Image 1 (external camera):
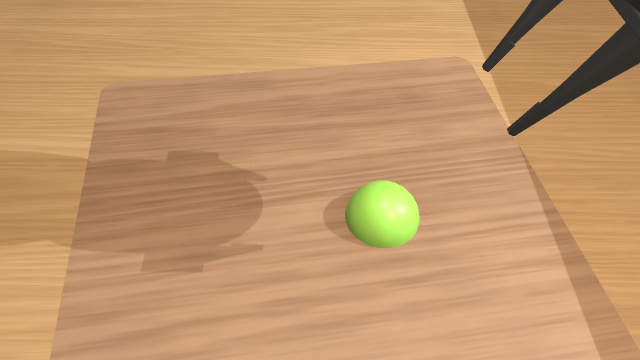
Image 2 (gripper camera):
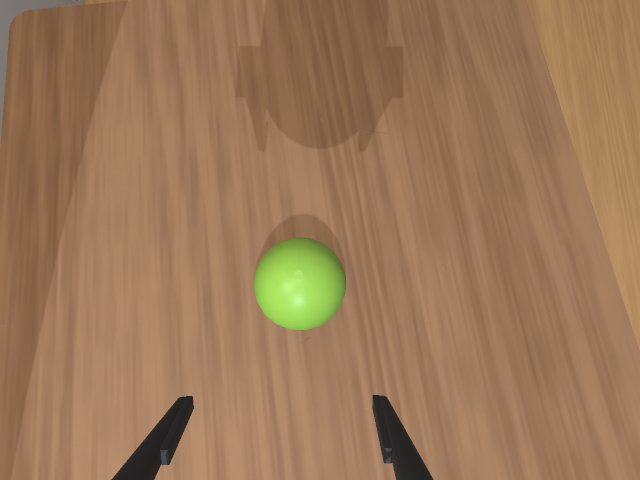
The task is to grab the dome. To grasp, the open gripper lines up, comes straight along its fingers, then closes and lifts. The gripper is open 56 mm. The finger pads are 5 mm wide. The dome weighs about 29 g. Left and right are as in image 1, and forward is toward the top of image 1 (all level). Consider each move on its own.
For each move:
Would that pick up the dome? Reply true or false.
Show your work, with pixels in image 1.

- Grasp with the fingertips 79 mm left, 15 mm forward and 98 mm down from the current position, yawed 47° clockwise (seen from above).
Open fingertips: (329, 204) and (378, 166)
Their height above the table: 19 mm
Way in: clear.
Between the pads: nothing. They close 2 mm to the side of it.
Answer: false

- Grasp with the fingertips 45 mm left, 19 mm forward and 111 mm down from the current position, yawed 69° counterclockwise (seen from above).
Open fingertips: (361, 183) and (430, 202)
Their height above the table: 7 mm
Way in: clear.
The fingers overlap it by 8 mm from their tips.
They only catch its edge, so the first finger pushes it aside.
Answer: false
